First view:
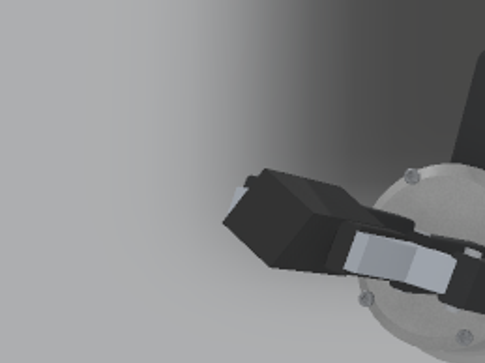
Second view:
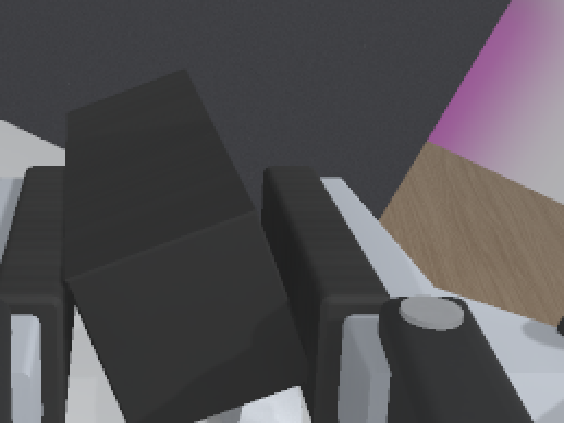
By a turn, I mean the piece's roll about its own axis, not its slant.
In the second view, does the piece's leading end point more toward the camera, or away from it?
Away
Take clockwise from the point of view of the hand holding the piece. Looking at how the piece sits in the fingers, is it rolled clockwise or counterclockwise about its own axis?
Counterclockwise
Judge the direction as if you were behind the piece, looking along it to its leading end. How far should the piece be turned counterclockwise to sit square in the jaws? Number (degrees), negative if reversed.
-21
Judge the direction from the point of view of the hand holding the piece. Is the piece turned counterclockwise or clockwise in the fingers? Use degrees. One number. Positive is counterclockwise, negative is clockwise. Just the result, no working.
21
